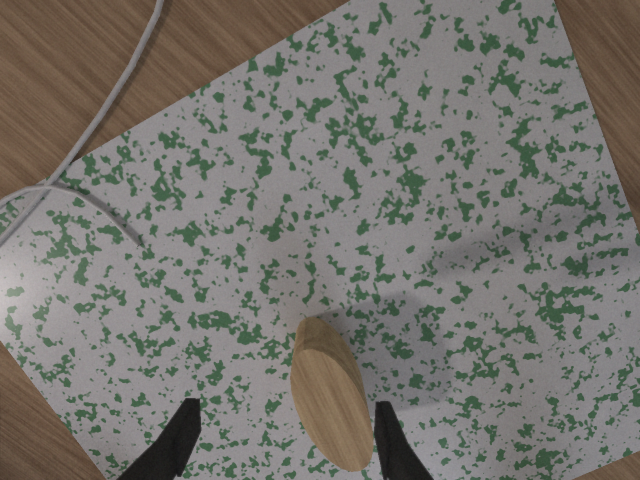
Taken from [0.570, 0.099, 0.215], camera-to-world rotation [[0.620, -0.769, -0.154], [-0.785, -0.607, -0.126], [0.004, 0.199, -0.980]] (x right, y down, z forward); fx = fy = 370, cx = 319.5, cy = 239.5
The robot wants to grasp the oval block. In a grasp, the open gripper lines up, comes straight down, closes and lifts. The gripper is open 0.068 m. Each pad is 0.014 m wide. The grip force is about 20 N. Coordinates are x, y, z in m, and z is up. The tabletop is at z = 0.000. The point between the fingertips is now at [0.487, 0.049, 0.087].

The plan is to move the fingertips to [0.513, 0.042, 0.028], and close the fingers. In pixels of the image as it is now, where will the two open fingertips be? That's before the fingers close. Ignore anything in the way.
[273, 315] and [399, 317]

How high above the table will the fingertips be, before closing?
0.028 m

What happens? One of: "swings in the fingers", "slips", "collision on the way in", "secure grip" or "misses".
misses
